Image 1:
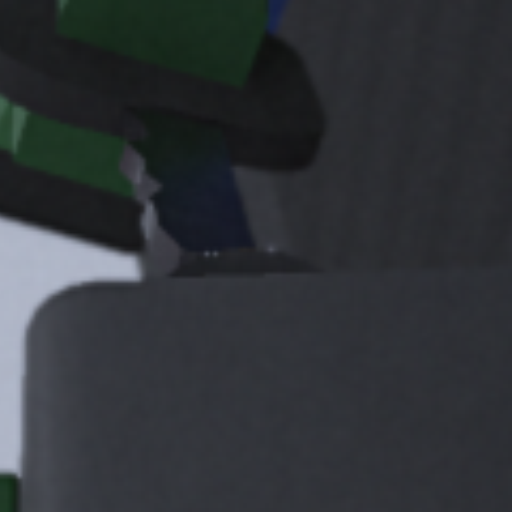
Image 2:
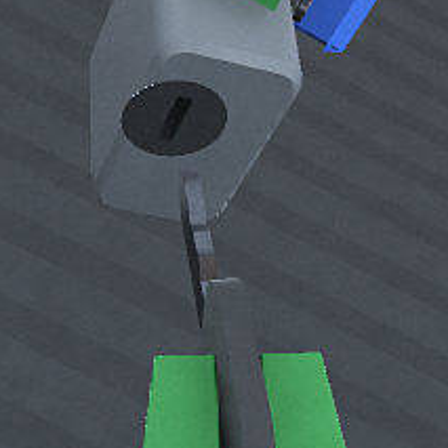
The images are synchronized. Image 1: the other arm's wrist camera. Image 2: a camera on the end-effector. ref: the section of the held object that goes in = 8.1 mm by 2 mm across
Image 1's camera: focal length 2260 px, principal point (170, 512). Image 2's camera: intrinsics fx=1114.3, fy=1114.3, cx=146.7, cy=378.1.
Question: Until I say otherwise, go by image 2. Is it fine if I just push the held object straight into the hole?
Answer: Not yet. Tilt the held object's back end 4° left, pivoting on its tip. Roll it 18° clockwise, as seen from its back end. Shift the held object 1.1 mm left and 1.9 mm to the far side. Then push it straight in.

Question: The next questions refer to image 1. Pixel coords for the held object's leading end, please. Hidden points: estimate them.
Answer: (196, 267)

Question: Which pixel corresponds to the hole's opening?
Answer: (243, 356)

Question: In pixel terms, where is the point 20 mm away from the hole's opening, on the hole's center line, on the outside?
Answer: (223, 200)

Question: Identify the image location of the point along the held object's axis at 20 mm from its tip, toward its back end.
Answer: (167, 146)

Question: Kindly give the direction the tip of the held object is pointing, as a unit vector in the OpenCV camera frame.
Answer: [0.09, 0.52, -0.85]

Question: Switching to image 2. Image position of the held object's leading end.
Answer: (186, 174)

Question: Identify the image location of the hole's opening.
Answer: (174, 119)

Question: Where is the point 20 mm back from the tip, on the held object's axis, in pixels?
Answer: (209, 301)

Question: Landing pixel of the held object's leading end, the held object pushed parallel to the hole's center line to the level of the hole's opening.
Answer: (181, 108)

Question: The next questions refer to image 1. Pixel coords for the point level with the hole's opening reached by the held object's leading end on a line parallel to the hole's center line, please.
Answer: (206, 360)

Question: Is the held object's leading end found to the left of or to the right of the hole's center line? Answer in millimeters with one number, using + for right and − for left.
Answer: -2.2

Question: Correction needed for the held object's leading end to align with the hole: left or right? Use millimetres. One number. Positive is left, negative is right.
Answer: -2.2
